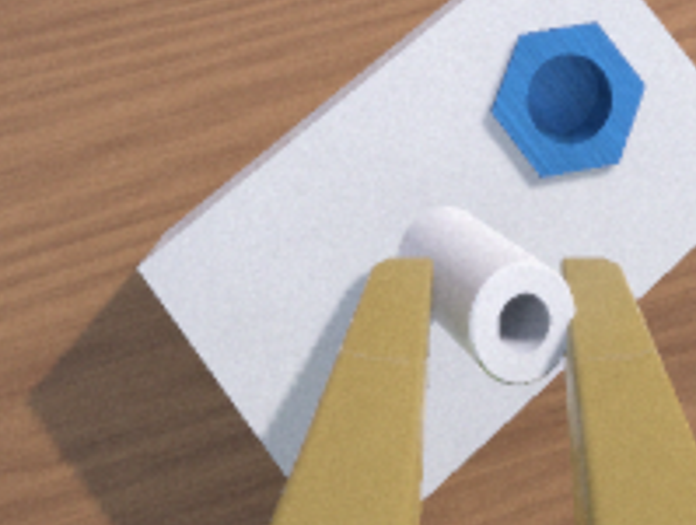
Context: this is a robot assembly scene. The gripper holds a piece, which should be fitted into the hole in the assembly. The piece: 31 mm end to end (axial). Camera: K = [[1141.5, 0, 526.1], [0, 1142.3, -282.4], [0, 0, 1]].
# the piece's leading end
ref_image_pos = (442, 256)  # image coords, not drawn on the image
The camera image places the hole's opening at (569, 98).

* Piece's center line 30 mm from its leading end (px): (522, 321)
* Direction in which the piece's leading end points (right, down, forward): [-0.35, 0.20, 0.92]
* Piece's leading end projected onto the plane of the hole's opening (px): (439, 243)
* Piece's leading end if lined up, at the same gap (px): (577, 104)
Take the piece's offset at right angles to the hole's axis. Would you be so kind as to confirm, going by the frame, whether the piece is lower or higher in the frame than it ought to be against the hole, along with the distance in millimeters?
Lower, 18.4 mm
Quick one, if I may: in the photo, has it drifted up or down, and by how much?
Down, 18.4 mm
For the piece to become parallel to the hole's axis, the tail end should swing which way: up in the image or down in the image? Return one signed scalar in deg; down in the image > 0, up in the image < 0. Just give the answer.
0
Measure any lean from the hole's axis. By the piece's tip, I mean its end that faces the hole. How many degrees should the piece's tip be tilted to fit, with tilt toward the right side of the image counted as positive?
13°
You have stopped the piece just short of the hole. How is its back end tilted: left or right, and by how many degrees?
Right, 13°
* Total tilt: 13°
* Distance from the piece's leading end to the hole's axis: 0.0256 m
